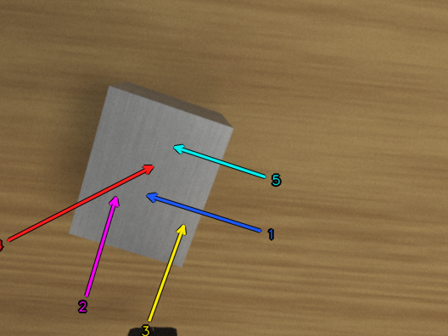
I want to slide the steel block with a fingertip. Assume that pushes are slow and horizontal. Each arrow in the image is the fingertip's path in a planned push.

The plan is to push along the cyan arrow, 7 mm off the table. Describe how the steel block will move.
It slides, and turns counterclockwise by about 25° (seen from above).
